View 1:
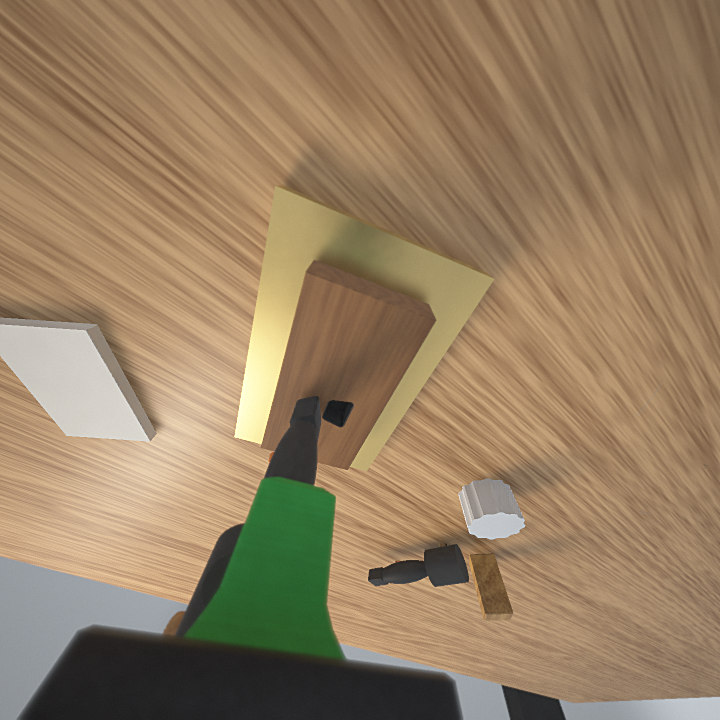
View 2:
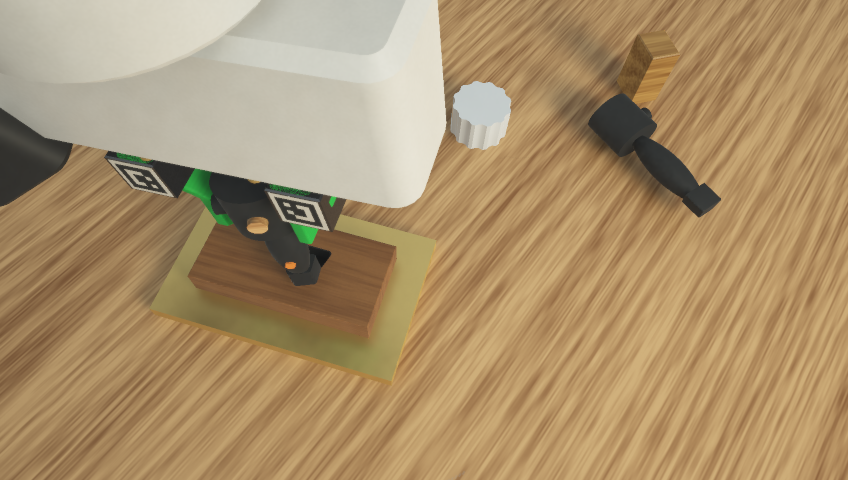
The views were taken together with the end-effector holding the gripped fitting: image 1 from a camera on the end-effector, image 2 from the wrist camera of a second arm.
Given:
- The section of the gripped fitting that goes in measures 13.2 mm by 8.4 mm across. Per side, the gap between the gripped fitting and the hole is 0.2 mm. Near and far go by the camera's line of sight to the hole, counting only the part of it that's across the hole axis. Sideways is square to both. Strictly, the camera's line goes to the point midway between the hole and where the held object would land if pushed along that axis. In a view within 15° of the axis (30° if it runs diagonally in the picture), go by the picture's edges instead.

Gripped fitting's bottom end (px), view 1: (309, 409)
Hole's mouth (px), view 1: (337, 412)
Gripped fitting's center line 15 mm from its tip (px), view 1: (301, 439)
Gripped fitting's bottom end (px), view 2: (305, 276)
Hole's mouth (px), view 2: (312, 256)
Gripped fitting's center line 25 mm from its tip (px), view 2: (289, 247)
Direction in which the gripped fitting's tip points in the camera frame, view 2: [0.08, 0.50, 0.86]
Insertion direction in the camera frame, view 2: [-0.03, 0.48, 0.88]
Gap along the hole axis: 1.4 mm
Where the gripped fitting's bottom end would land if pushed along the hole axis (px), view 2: (306, 278)
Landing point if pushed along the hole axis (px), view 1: (309, 407)
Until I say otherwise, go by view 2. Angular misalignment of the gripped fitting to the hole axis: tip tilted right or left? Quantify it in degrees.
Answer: 5.5° right
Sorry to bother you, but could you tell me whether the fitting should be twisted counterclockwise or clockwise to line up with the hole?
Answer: Clockwise
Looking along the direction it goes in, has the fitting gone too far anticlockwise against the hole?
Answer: Yes
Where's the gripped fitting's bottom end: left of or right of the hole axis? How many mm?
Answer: 5.3 mm left
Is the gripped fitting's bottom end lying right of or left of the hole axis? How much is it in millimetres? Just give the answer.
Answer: 5.3 mm left
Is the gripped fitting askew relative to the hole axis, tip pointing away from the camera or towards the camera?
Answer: Towards
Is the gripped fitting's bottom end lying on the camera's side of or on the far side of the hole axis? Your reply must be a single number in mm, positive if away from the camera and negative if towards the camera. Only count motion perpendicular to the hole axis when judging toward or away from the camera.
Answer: -8.9
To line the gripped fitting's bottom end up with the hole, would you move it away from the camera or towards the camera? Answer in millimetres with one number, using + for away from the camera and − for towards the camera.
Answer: 8.9
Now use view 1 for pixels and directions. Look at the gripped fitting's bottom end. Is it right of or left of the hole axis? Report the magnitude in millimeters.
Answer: 10.3 mm left
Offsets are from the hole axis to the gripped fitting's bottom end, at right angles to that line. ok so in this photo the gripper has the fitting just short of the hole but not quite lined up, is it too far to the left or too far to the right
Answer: too far to the left
